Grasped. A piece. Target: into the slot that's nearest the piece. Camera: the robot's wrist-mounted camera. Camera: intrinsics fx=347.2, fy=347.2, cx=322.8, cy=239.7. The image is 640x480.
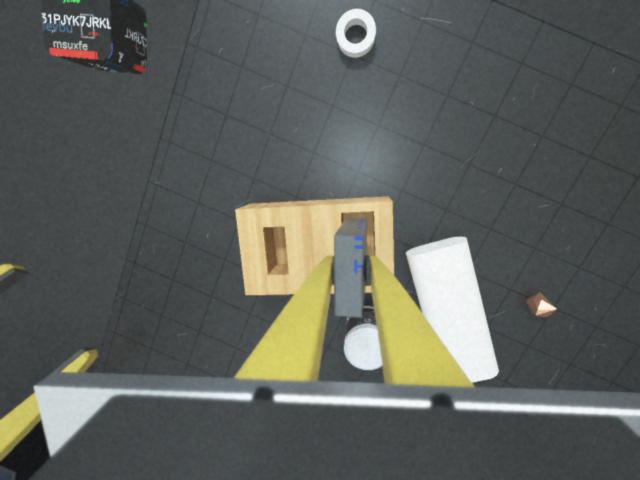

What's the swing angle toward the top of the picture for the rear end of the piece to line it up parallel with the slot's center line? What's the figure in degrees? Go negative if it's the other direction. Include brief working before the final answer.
Tip at (356, 249)
50 mm back along its center line: (349, 272)
If it were straight, that would be at (355, 275)
The difference has a component of 2.7 px toward the top of the picture
At about 2.01 px/mm, that's 2.7 / 2.01 = 1.3 mm
Its rear end leans asin(1.3 / 50) = 1° that way, so its tip points toward the bottom of the picture
=> -1
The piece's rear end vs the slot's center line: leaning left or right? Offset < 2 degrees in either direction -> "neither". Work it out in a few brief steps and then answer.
Tip at (356, 249)
50 mm back along its center line: (349, 272)
If it were straight, that would be at (355, 275)
The difference has a component of 5.4 px left
At about 2.12 px/mm, that's 5.4 / 2.12 = 2.5 mm
Its rear end leans asin(2.5 / 50) = 3° that way, so its tip points right
=> left
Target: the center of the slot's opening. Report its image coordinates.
(358, 248)
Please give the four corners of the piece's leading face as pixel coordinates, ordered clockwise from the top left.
(347, 219), (366, 219), (365, 278), (346, 277)
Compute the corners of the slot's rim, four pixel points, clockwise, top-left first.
(340, 212), (374, 211), (376, 282), (344, 283)
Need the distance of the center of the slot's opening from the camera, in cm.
21.7 cm
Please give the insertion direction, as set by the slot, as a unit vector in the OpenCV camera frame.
[0.11, -0.22, 0.97]
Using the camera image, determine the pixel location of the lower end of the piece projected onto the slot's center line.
(358, 249)
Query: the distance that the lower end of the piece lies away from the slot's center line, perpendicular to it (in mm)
1.5
